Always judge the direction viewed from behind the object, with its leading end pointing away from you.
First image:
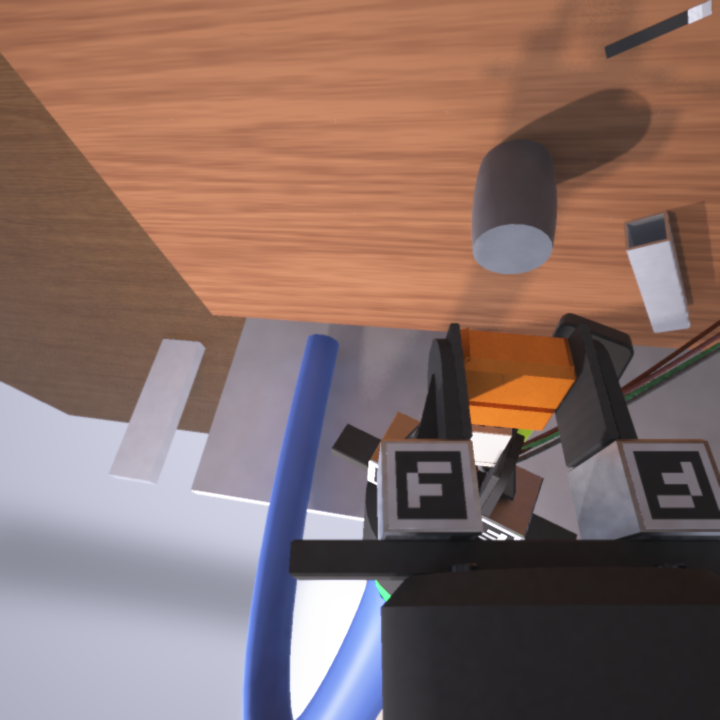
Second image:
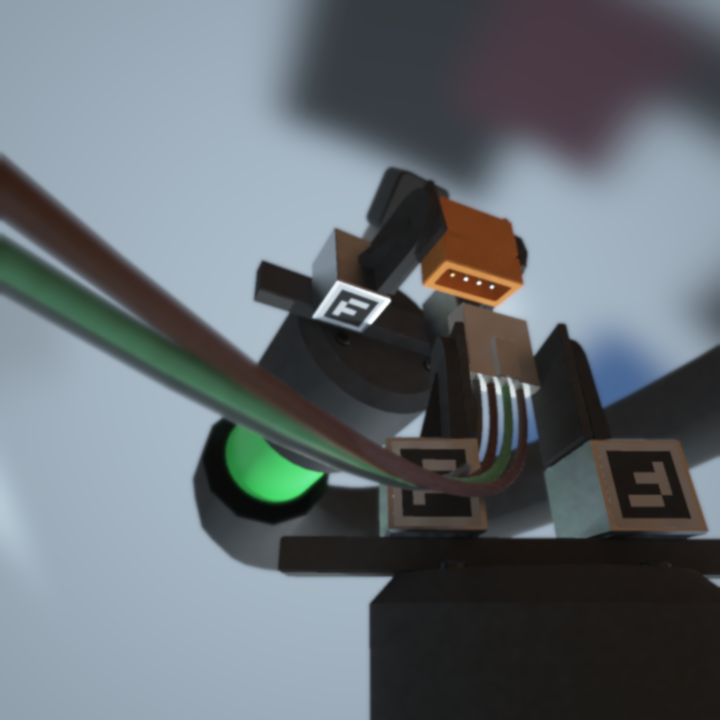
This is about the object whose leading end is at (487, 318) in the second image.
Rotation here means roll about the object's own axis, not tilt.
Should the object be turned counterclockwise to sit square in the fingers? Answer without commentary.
Yes

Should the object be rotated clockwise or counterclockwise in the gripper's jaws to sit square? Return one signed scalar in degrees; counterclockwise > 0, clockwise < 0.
22
